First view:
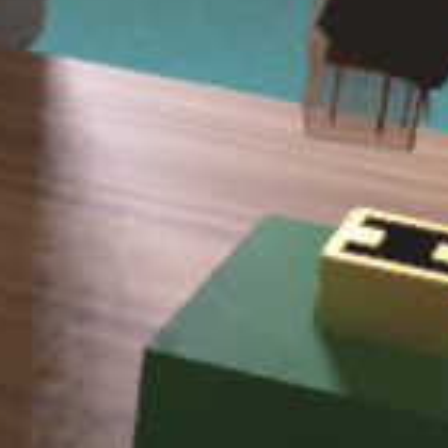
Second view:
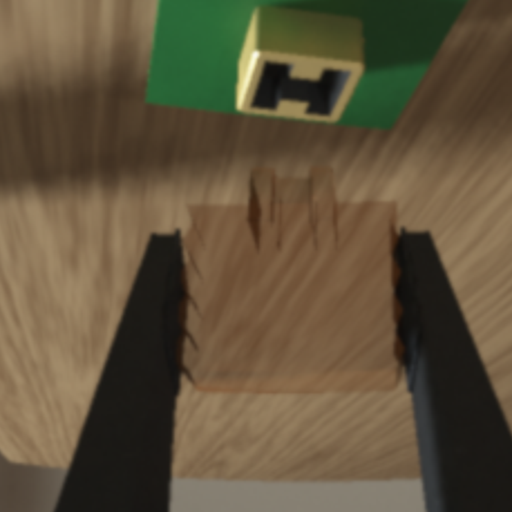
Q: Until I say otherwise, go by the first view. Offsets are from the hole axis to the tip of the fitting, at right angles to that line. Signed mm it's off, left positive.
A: 9.3 mm
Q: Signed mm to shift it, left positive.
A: -9.3 mm
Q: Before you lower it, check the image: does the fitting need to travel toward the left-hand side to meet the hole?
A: No
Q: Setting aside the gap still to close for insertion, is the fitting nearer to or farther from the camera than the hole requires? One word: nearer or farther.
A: farther
